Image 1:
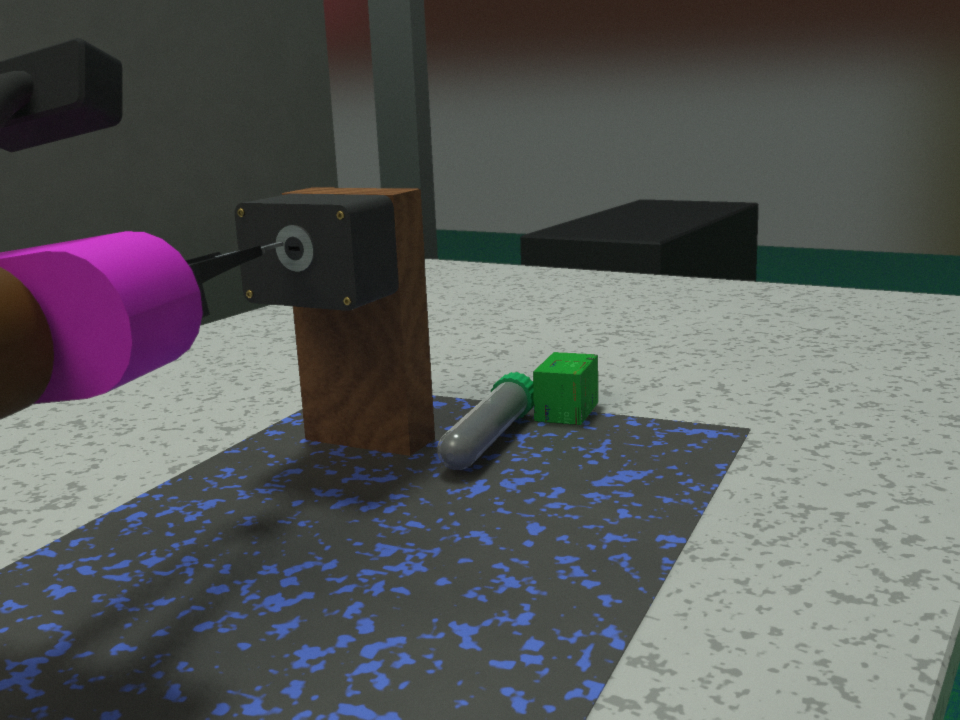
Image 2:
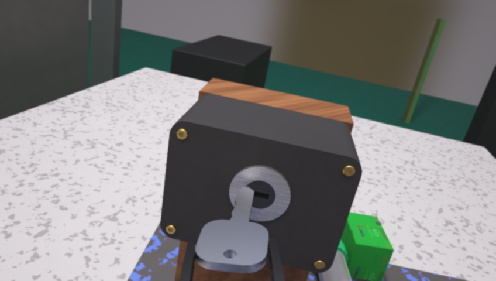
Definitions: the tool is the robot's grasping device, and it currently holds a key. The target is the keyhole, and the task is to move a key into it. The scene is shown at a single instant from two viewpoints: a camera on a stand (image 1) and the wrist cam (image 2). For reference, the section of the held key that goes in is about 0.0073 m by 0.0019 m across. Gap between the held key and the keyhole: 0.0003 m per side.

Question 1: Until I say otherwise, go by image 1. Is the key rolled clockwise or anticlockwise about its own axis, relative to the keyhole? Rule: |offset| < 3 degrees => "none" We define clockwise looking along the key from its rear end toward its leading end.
Anticlockwise
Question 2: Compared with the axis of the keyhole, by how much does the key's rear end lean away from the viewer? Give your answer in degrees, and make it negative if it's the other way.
-2
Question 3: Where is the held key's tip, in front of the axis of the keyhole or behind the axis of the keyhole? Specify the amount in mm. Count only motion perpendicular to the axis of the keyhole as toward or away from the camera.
Behind, 5.0 mm
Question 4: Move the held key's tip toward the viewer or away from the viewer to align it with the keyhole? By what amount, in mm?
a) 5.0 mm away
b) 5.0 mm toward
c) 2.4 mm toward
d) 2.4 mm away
b
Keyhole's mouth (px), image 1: x=294, y=248
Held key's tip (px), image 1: x=281, y=243
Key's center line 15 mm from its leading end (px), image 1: x=264, y=248
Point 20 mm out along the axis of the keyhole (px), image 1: x=271, y=254
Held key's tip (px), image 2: x=245, y=188
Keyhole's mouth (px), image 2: x=259, y=194
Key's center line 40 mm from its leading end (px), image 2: x=231, y=252
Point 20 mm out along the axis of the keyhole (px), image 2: x=253, y=221
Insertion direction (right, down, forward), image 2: [0.14, -0.36, 0.92]
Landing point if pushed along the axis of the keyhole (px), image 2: x=246, y=185
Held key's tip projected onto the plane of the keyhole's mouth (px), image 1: x=285, y=242
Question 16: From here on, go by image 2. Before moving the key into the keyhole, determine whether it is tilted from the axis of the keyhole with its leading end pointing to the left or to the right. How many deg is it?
Left, 2 degrees
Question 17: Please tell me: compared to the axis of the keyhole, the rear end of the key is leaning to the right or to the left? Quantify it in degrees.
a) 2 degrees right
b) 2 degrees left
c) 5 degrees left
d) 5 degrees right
a
